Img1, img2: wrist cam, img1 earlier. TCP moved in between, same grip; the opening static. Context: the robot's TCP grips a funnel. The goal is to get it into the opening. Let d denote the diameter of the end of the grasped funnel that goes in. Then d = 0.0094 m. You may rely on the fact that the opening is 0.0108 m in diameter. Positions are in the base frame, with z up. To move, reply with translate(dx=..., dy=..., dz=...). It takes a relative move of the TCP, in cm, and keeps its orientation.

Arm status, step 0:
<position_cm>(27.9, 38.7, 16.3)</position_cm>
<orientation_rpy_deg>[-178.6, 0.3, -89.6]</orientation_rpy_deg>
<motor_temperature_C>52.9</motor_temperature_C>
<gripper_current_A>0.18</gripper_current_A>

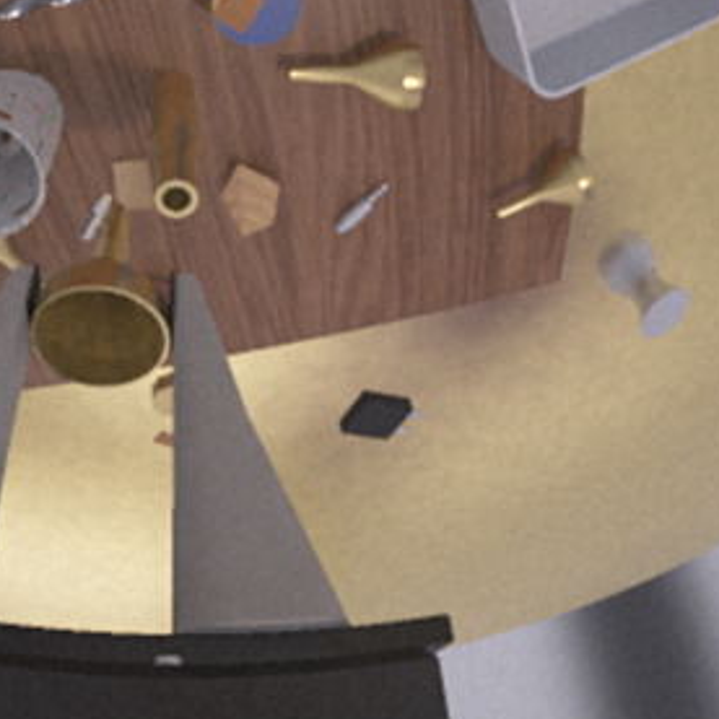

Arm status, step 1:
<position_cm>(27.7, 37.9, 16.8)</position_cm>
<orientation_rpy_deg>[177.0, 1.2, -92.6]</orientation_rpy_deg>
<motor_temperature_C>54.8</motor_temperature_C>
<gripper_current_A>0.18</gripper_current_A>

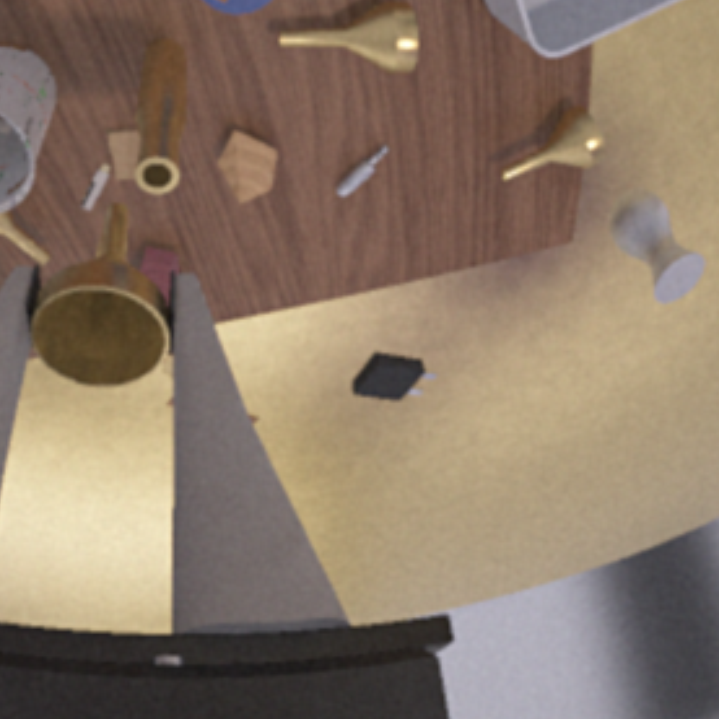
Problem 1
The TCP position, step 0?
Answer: (27.9, 38.7, 16.3)
